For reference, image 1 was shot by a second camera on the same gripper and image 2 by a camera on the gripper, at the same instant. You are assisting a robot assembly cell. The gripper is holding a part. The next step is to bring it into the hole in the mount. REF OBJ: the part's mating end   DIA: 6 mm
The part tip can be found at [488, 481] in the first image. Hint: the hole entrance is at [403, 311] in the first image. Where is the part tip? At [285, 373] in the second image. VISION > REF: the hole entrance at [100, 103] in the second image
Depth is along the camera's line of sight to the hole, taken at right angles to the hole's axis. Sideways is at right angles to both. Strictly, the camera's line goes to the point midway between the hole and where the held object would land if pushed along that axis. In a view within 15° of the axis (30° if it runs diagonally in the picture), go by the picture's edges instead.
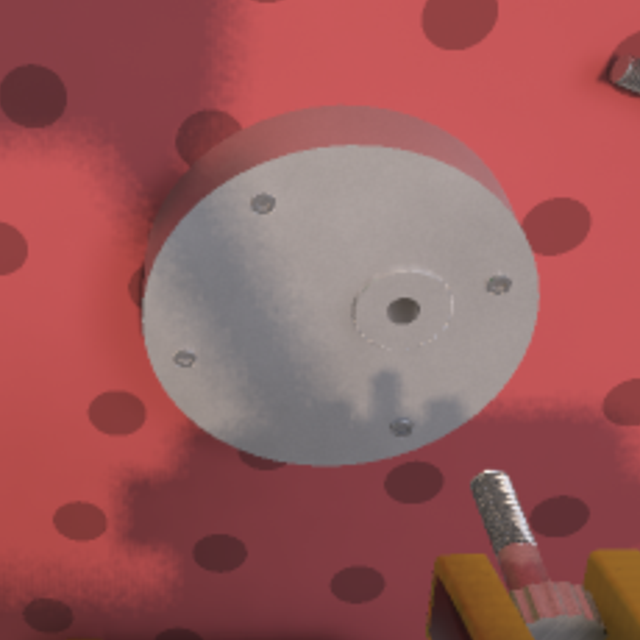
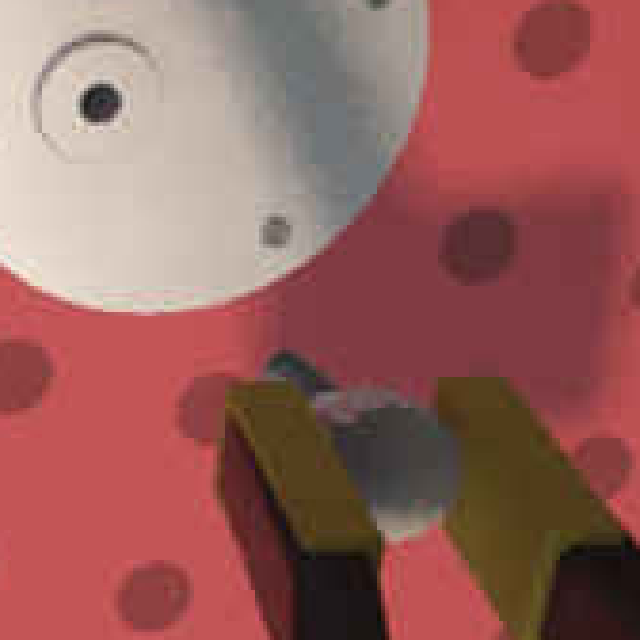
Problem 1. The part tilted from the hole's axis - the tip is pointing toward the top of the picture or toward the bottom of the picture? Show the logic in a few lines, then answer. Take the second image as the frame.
Tip at [285, 373]
20 mm back along its center line: [356, 439]
If it were straight, that would be at [374, 462]
The difference has a component of 22.4 px toward the top of the picture
At about 8.78 px/mm, that's 22.4 / 8.78 = 2.6 mm
Its tail end leans asin(2.6 / 20) = 7° that way, so its tip points toward the bottom of the picture
=> Down

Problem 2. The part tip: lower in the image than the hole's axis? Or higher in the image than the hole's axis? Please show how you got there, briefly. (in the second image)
Tip at [285, 373], hole at [100, 103]
Gap along the axis ≈ 64.9 mm
Pushed straight in, it lands at [91, 181]
Its miss has a component of 77.9 px toward the bottom of the picture
Scale that way ≈ 6.22 px/mm
Offset = 77.9 / 6.22 = 12.5 mm
=> Lower
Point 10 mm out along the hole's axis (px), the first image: [411, 339]
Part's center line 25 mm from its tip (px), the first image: [543, 621]
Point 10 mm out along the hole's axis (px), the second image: [124, 123]
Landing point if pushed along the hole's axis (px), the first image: [416, 259]
